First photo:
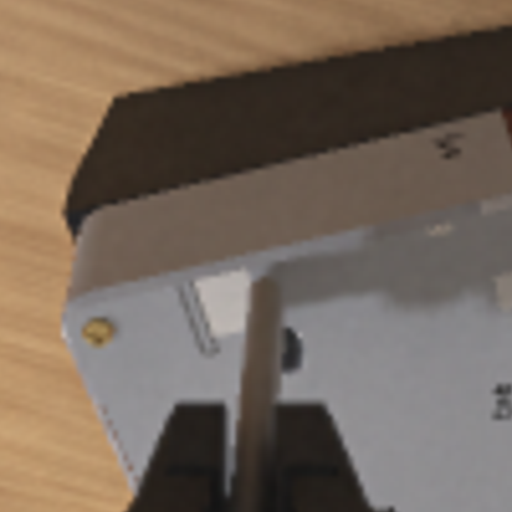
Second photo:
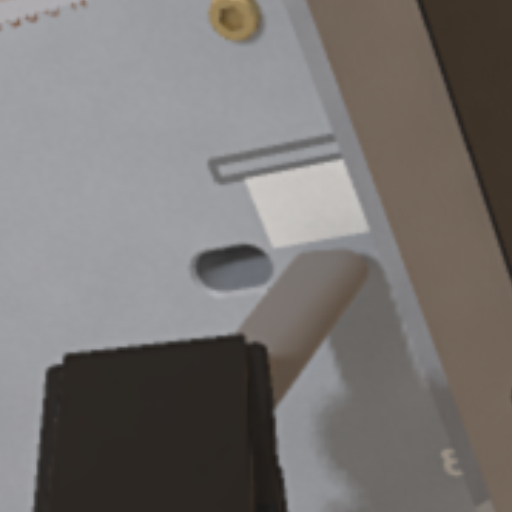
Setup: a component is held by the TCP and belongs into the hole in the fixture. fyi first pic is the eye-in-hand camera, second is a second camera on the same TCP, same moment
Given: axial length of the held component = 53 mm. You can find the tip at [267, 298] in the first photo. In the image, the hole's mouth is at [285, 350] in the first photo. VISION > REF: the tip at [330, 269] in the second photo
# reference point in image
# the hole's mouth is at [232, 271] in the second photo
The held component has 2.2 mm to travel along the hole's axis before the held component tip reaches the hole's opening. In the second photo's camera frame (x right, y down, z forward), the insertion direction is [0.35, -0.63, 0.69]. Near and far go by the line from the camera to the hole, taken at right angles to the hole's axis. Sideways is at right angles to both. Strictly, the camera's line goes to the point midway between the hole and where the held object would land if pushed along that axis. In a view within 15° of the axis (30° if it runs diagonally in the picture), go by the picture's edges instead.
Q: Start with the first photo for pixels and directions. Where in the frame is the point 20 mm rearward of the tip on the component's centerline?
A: [259, 404]

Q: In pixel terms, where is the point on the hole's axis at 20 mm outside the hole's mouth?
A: [288, 447]

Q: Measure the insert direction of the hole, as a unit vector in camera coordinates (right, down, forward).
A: [0.00, -0.59, 0.81]

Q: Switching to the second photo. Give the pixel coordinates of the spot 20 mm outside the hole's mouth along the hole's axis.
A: [155, 401]

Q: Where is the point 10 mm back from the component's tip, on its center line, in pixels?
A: [286, 327]

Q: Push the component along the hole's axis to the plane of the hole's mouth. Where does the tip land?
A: [337, 256]

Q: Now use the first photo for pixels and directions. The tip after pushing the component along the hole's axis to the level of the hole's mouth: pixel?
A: [267, 289]

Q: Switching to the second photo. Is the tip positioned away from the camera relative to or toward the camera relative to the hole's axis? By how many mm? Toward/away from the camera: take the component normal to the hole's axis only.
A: 7 mm toward

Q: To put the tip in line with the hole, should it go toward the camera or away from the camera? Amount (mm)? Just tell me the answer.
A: 7 mm away

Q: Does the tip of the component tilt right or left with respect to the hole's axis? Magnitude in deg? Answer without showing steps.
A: 5.6° right

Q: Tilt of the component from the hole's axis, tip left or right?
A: right

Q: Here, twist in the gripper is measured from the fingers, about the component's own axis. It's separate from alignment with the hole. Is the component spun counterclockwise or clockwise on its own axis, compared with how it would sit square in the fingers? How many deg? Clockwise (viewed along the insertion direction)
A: 11.7° counterclockwise

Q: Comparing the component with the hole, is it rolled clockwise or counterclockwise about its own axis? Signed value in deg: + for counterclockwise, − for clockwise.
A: -3.9

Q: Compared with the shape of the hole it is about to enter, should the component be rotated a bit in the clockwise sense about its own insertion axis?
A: No
